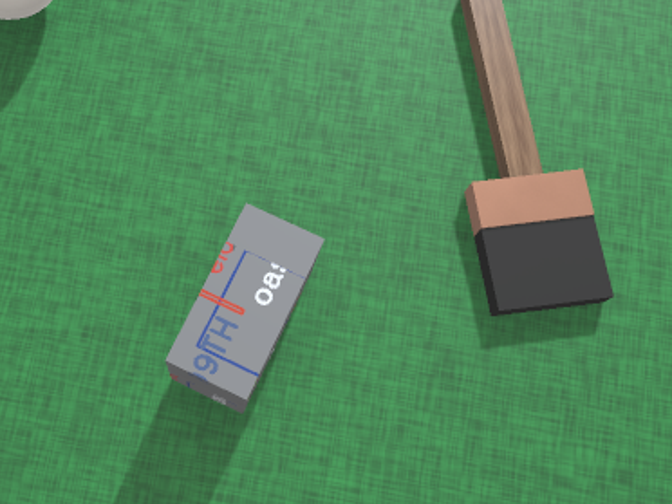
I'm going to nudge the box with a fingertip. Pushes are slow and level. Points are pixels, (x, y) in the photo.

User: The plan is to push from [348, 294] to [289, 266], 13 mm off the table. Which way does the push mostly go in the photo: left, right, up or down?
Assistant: left

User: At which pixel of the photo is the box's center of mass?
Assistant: [244, 312]

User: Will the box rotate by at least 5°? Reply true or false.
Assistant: true
